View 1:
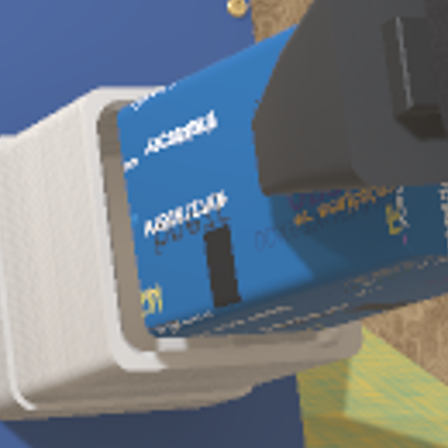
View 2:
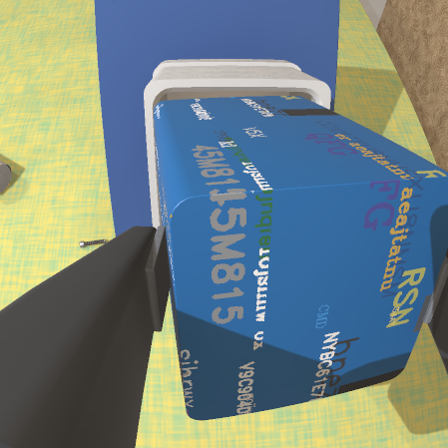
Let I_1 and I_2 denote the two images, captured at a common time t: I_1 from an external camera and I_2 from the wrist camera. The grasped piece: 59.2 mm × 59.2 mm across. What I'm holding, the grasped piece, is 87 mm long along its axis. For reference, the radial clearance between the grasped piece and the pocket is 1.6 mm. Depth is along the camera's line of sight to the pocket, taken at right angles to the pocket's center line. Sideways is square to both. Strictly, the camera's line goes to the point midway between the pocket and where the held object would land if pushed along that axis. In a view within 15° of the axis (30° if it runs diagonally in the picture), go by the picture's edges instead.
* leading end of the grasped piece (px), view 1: (225,219)
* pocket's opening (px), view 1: (224,224)
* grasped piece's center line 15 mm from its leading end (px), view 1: (266,204)
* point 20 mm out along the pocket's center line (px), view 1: (269,205)
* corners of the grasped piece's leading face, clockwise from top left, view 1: (114,105), (301,105), (333,330), (146,339)
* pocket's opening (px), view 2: (238,168)
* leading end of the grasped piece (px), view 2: (233,171)
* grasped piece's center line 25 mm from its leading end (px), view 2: (249,197)
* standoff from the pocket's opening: 4.2 mm
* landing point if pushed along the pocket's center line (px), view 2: (232,167)
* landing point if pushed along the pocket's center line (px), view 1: (216,223)
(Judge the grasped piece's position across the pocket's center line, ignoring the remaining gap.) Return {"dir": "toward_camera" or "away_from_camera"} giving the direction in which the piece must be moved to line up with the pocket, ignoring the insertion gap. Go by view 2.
{"dir": "away_from_camera"}
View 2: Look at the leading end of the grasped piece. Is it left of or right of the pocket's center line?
left
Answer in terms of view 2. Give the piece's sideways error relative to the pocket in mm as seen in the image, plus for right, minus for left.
-2.2 mm
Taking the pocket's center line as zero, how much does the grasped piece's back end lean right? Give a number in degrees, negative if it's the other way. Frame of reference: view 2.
7
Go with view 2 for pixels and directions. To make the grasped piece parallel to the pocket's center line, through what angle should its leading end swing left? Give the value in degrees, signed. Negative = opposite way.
-7
